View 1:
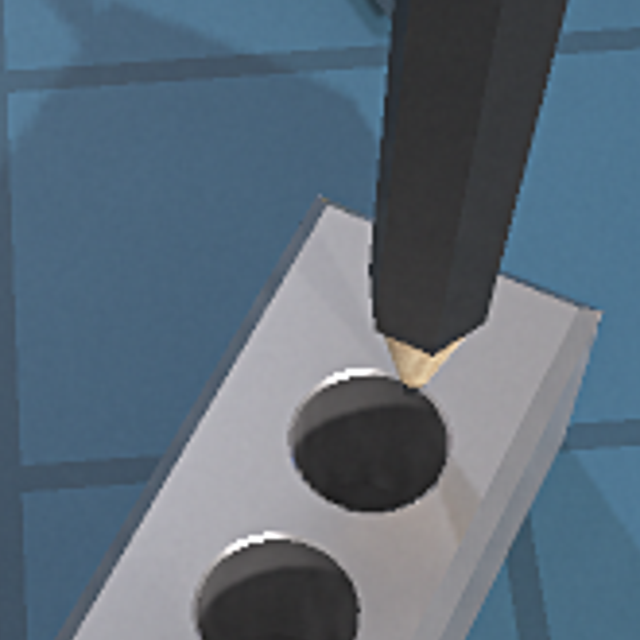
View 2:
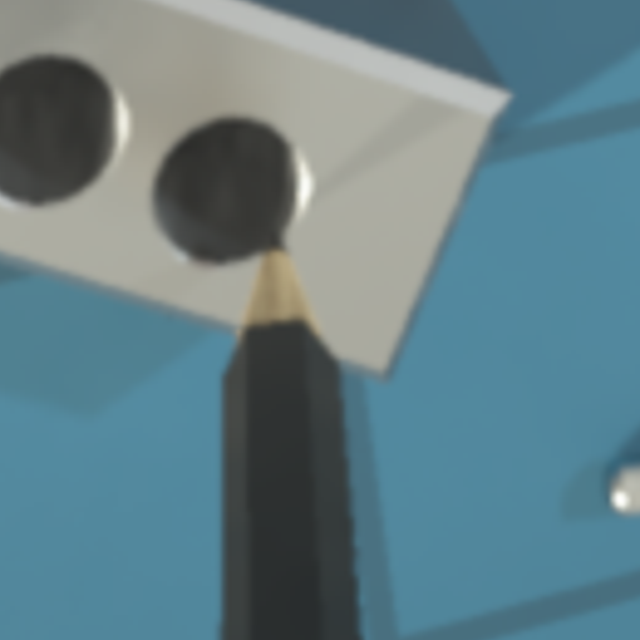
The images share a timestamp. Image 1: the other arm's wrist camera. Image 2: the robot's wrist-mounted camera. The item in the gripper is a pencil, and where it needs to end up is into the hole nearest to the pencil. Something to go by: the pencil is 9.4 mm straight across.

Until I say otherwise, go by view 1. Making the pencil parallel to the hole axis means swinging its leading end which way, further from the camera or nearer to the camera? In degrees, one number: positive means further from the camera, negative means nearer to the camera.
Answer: -10

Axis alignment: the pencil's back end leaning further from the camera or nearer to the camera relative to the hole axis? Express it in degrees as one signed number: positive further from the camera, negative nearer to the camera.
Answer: -10

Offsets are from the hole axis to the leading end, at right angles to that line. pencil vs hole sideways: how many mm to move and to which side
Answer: 2.8 mm, left

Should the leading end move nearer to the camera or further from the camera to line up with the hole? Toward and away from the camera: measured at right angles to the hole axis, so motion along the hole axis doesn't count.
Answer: nearer

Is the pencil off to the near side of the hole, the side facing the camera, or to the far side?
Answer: far
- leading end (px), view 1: (410, 391)
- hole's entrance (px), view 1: (370, 440)
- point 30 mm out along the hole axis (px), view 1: (394, 229)
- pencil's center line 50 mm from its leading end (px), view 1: (461, 93)
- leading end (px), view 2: (275, 236)
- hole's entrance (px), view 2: (229, 193)
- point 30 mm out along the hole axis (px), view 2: (302, 397)
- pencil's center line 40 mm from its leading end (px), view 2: (287, 535)
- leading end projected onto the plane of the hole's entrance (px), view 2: (270, 224)
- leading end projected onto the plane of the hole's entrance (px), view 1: (409, 403)
